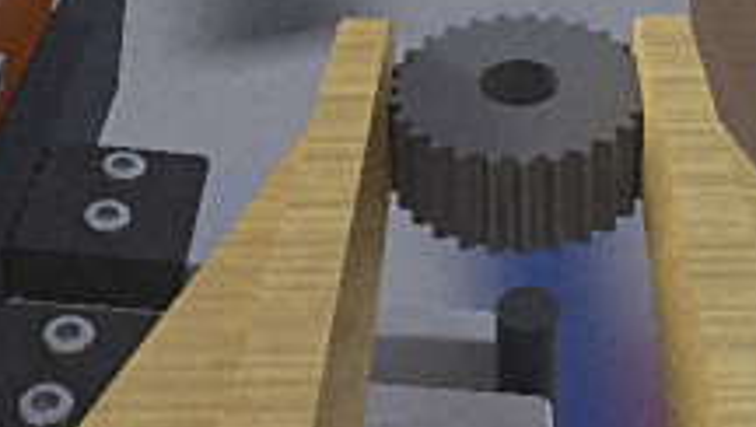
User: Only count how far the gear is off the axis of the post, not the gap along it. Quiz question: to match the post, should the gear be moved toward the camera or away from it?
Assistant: Away from it

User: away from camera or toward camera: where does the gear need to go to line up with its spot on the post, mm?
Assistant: away from camera, 1.2 mm

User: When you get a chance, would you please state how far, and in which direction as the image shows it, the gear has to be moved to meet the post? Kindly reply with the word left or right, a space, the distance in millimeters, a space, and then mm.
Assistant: right 0.6 mm

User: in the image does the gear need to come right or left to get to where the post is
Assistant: right
